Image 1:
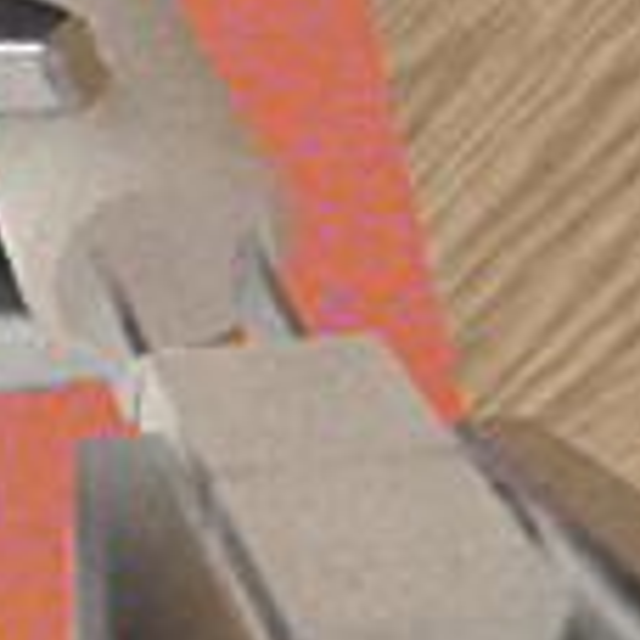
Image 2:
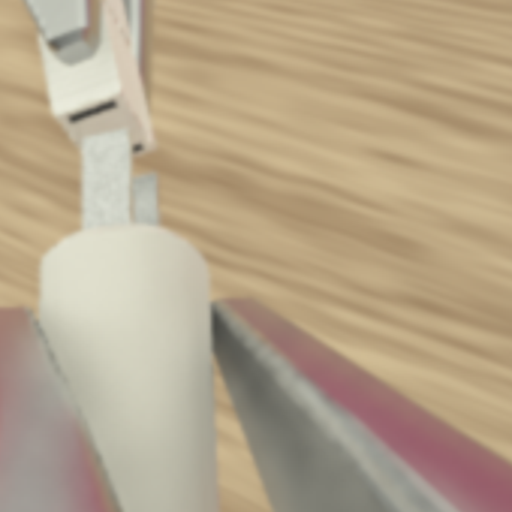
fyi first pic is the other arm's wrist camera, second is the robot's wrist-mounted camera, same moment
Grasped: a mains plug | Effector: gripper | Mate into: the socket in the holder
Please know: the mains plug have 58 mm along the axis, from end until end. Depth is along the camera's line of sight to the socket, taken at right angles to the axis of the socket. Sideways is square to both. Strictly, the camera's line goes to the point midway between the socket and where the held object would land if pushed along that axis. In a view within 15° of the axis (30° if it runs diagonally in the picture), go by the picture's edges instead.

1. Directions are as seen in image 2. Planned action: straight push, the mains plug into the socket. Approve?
No. Tilt the mains plug's rear end 9° to the right, pivoting on its leading end. Move the mains plug 0.14 cm to the left and 0.13 cm further from the camera. Then push it straight in.

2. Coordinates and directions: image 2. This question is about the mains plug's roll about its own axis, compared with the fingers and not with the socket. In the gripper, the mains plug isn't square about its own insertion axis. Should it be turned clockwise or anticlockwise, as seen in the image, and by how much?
clockwise, 29°

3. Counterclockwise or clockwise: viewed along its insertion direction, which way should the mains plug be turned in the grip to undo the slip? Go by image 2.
It should be turned clockwise in the grip.
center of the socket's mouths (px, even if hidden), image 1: (254, 397)
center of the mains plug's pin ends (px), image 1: (220, 384)
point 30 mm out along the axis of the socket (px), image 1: (153, 229)
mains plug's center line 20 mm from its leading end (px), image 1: (150, 239)
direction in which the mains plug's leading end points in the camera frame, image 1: [0.16, 0.64, -0.75]
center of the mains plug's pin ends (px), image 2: (121, 156)
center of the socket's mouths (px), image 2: (106, 133)
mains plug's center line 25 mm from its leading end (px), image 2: (124, 321)
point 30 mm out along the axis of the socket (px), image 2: (146, 322)
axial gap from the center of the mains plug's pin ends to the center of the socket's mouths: 0.51 cm
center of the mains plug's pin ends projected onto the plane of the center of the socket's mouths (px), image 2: (115, 126)
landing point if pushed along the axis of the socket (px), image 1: (239, 416)
